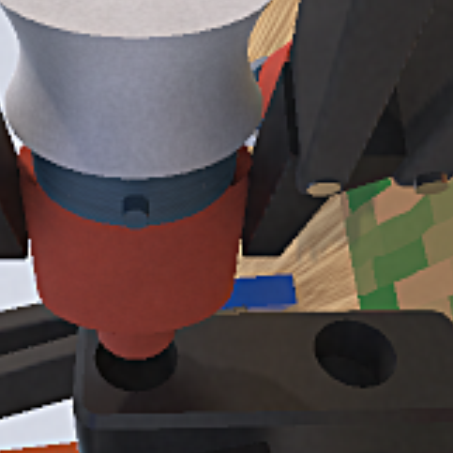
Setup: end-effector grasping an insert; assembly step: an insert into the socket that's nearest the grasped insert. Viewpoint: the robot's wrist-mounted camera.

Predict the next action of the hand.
It's lined up and straight, so push it straight in.
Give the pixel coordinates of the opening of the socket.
[136, 355]
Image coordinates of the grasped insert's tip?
[136, 327]
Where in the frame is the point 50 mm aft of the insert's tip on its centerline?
[135, 154]
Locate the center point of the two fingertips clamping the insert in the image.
[135, 222]
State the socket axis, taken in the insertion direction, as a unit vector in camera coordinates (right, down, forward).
[-0.03, 0.71, 0.70]
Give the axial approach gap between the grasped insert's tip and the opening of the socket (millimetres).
10.9 mm
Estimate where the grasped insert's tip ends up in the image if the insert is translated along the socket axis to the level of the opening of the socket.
[136, 355]
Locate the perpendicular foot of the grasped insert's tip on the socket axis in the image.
[136, 327]
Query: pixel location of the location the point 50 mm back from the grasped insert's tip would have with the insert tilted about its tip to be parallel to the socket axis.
[135, 154]
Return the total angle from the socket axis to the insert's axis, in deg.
0°
